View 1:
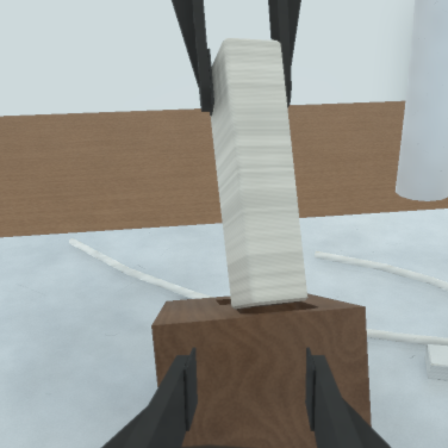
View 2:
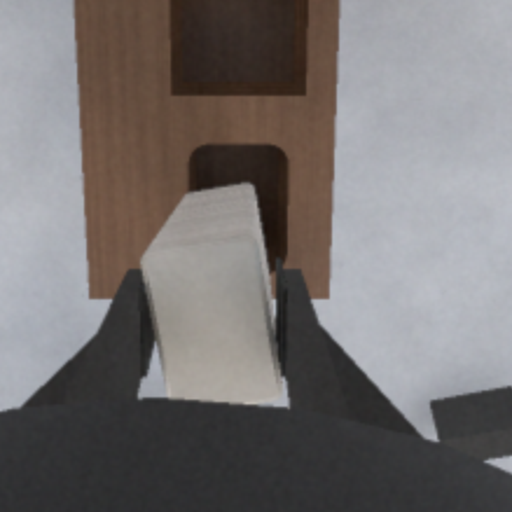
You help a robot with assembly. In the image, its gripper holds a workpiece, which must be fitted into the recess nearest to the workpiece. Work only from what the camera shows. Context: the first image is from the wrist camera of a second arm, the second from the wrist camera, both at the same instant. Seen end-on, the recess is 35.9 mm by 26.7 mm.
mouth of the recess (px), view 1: (273, 307)
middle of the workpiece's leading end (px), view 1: (268, 305)
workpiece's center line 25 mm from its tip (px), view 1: (260, 232)
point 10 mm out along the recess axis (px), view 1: (271, 279)
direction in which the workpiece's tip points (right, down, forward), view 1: [0.11, 0.99, 0.02]
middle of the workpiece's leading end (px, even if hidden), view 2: (226, 239)
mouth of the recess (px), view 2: (238, 210)
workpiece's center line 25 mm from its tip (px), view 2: (224, 257)
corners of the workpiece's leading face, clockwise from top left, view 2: (186, 196), (250, 185), (266, 281), (204, 292)
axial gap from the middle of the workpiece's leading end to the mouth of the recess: 2 mm
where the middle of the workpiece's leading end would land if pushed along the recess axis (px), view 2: (226, 237)
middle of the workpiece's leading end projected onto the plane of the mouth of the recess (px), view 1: (268, 309)
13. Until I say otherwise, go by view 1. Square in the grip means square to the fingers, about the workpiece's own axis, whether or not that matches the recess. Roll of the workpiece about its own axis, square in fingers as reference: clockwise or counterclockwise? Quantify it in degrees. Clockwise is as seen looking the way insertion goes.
10.0° counterclockwise
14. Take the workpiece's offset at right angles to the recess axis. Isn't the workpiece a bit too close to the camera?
Yes
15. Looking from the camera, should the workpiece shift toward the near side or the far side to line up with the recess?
Far side
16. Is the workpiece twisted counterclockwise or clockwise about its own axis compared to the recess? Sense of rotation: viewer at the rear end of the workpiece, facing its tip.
counterclockwise
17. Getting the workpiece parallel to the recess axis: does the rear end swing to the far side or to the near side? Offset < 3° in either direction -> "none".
near side
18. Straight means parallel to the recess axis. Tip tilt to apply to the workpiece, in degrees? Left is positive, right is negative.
+2.1°
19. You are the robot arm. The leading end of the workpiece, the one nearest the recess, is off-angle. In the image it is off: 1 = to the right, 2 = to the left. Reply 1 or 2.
1
